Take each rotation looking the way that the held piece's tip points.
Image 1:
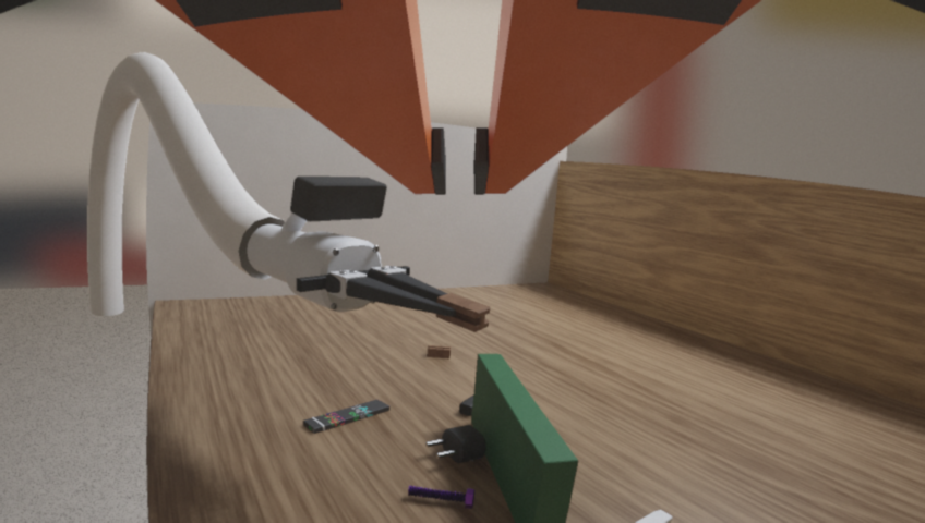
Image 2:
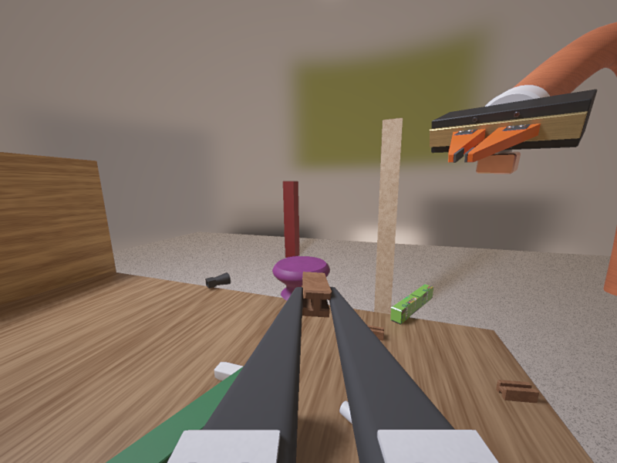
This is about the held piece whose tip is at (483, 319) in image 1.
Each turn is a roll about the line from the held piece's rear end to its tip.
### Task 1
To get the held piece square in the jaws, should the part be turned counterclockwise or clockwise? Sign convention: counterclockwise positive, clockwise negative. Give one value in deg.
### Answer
5
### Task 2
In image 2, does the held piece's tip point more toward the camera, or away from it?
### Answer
away
